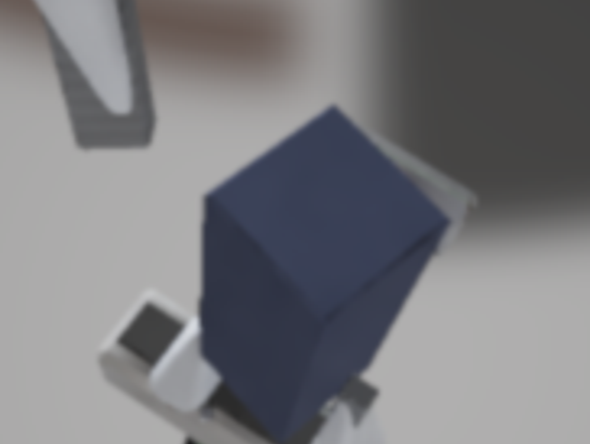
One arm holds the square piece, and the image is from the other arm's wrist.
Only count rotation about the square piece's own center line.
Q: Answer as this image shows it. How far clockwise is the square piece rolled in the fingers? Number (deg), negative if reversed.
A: 15
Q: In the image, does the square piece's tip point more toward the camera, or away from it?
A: Toward
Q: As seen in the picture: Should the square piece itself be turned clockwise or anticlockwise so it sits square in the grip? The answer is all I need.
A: Anticlockwise
